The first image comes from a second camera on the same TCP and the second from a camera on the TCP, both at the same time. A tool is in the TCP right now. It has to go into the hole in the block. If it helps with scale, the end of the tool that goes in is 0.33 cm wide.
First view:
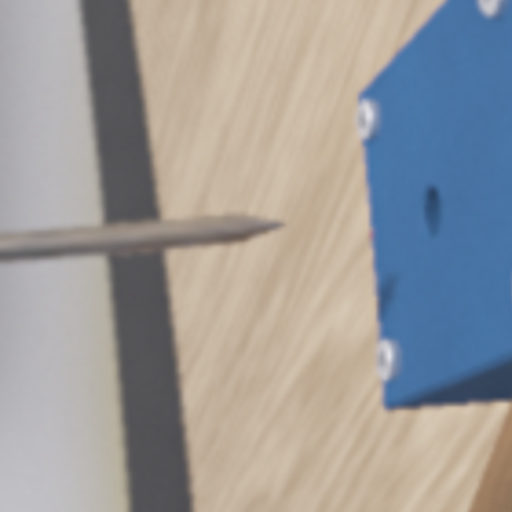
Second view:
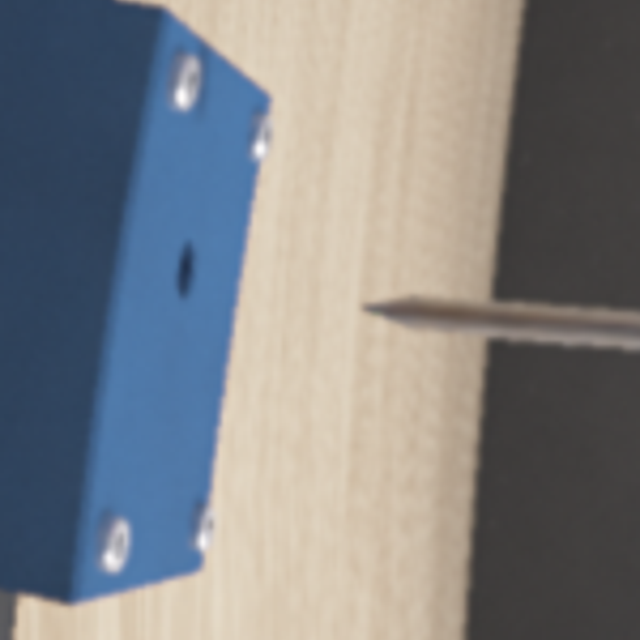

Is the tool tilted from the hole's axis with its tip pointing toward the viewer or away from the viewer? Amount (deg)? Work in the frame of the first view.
Toward, 3°
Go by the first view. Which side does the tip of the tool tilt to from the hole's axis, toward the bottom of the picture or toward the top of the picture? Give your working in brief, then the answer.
Tip at [284, 223]
30 mm back along its center line: [9, 247]
If it were straight, that would be at [10, 227]
The difference has a component of 19.8 px toward the bottom of the picture
At about 9.36 px/mm, that's 19.8 / 9.36 = 2.1 mm
Its rear end leans asin(2.1 / 30) = 4° that way, so its tip points toward the top of the picture
=> Up
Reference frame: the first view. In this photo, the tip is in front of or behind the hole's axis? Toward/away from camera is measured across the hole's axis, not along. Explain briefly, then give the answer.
The first view: tip at [284, 223], hole at [430, 212]
The second view: tip at [360, 307], hole at [188, 268]
Let g be the gap along the axis, d the offset away from the first view's camera, and s the offset downward in the first view
s ≈ 0.7 mm
In the first view it looks 16.0 mm out along the axis: 0.93 g + 0.37 d = 16.0
In the second view it looks 0.8 mm across the axis (down is positive): -0.96 d - 0.28 s = 0.8
Solving: g = 17.6 mm, d = -1.0 mm
=> In front
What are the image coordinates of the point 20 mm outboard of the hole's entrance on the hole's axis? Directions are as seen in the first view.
[260, 218]
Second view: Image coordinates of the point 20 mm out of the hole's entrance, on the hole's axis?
[388, 303]
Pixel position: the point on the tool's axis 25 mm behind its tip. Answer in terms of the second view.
[624, 329]
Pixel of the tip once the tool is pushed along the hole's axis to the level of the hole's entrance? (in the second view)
[184, 275]
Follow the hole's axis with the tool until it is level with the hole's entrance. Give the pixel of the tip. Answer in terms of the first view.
[433, 218]
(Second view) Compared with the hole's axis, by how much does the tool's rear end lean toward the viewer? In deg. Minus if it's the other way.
3
